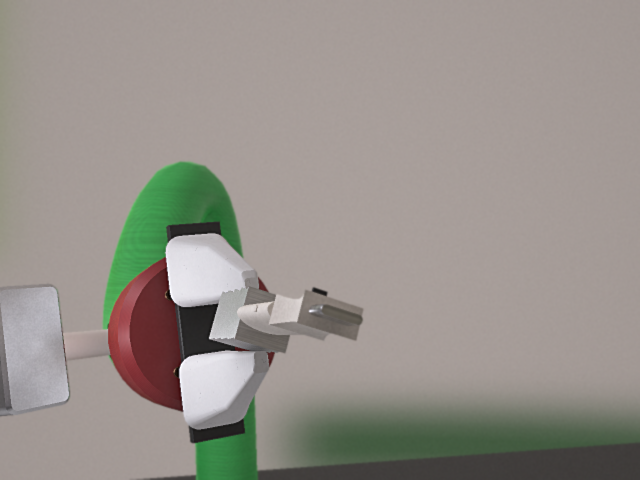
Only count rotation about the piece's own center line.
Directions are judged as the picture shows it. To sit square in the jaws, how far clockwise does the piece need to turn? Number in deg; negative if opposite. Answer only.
-22.7
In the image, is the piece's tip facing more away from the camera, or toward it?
toward
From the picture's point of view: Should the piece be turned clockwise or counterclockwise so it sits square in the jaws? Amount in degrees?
22.7° counterclockwise
